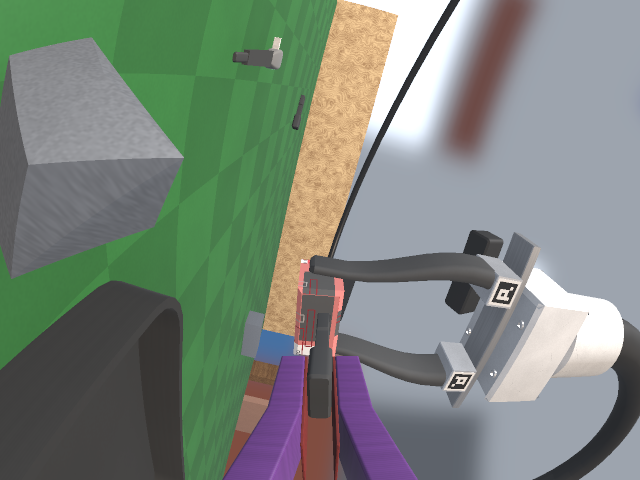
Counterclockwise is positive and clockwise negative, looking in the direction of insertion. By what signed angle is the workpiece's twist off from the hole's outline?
+5°
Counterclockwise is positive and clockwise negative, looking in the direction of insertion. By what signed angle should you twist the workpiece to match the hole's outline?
-5°
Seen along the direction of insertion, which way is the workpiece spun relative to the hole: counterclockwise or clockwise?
It's spun counterclockwise.
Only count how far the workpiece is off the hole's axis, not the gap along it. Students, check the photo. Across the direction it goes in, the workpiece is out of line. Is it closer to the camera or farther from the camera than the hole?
Closer
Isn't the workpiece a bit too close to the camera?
Yes
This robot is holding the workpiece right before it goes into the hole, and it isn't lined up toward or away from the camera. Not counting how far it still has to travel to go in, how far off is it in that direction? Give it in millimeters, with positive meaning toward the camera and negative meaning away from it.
+6 mm
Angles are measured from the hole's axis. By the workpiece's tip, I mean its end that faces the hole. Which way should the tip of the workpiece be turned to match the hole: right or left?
Left
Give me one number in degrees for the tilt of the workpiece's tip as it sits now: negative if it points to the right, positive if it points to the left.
-2°
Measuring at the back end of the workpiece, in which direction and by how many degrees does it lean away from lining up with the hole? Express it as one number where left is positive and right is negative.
+2°
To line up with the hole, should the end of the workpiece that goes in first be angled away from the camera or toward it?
toward
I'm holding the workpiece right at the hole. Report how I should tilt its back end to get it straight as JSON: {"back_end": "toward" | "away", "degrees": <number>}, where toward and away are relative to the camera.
{"back_end": "away", "degrees": 2}
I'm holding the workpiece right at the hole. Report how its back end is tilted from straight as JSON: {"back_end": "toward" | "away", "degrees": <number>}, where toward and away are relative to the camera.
{"back_end": "toward", "degrees": 2}
